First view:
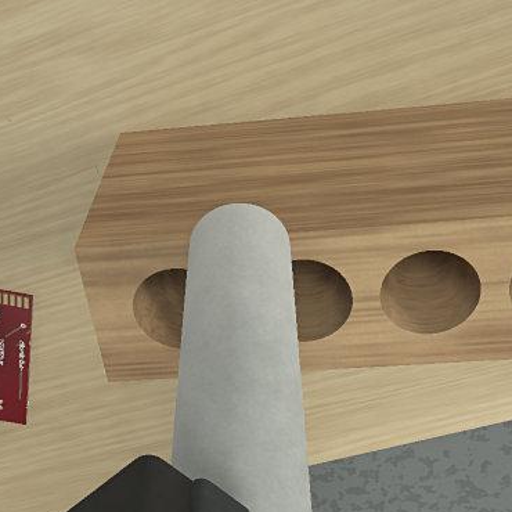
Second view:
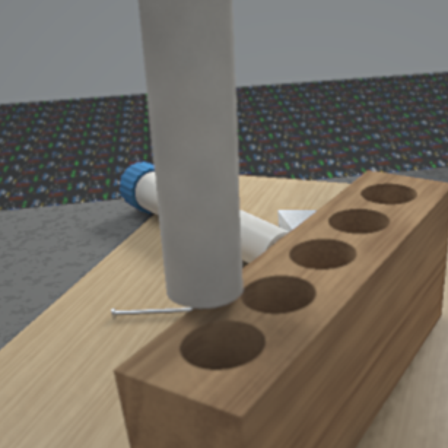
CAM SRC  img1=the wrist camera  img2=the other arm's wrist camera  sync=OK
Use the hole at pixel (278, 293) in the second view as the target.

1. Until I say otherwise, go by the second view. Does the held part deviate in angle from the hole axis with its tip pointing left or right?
left
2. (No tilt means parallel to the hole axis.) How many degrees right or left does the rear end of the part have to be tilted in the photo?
2.5° left.
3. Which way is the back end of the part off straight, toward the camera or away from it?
Away from the camera, by 2.5°.
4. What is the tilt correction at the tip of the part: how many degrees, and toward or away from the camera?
2.5° away from the camera
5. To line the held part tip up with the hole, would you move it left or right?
right
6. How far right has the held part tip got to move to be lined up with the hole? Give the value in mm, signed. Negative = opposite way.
19.3
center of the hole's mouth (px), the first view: (303, 301)
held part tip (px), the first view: (239, 248)
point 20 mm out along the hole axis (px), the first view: (302, 359)
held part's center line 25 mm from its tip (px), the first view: (239, 320)
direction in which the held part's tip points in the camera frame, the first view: [0.00, -0.61, 0.79]
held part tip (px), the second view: (205, 289)
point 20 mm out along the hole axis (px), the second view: (274, 225)
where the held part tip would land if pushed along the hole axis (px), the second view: (206, 300)
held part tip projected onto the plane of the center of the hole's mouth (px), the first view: (240, 240)
